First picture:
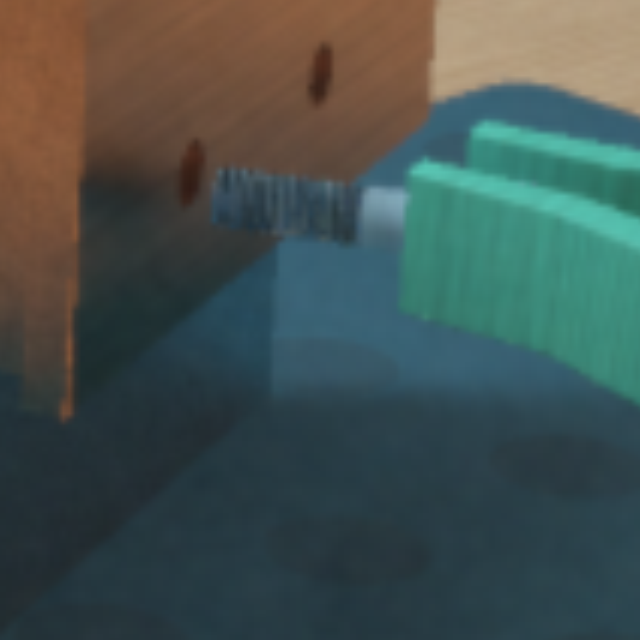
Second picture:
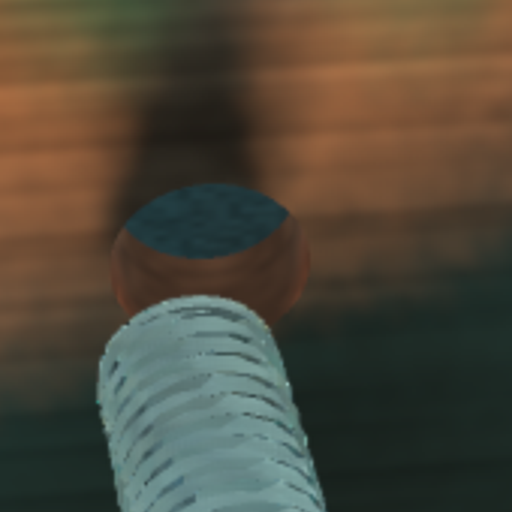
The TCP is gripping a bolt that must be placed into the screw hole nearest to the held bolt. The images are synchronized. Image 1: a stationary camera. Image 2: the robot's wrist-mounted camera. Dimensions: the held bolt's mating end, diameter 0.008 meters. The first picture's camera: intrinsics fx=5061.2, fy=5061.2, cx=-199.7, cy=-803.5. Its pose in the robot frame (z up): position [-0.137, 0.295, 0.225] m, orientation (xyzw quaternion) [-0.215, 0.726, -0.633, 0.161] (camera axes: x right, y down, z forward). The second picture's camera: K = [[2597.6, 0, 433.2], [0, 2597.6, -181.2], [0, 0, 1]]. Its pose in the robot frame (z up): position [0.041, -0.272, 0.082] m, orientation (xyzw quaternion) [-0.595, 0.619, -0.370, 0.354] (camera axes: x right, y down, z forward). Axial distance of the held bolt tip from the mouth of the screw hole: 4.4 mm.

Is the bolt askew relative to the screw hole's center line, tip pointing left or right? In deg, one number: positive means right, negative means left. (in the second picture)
-7
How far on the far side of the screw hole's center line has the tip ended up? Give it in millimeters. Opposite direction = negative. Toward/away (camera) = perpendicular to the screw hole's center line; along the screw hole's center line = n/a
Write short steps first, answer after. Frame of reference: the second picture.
The second picture: tip at (186, 365), screw hole at (210, 265)
The first picture: tip at (218, 195), screw hole at (190, 173)
Let g be the gap along the axis, d the offset away from the second picture's camera, and s the offset to the right in the second picture
s ≈ -1.3 mm
In the second picture it looks 4.1 mm out along the axis: 0.62 g + 0.79 d + 0.01 s = 4.1
In the first picture it looks 3.9 mm out along the axis: 0.94 g + 0.12 d + 0.32 s = 3.9
Solving: g = 4.4 mm, d = 1.8 mm
=> 1.8
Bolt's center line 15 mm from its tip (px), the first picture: (333, 212)
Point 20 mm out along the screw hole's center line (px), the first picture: (338, 202)
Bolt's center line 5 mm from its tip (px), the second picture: (206, 442)
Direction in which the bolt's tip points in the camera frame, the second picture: [-0.24, -0.46, 0.86]
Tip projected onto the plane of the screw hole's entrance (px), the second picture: (183, 299)
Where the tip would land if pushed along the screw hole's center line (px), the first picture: (186, 189)
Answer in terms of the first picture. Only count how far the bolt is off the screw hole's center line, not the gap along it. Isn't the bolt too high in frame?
No
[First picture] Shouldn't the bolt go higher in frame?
Yes
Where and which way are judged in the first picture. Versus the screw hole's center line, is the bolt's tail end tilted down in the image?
No
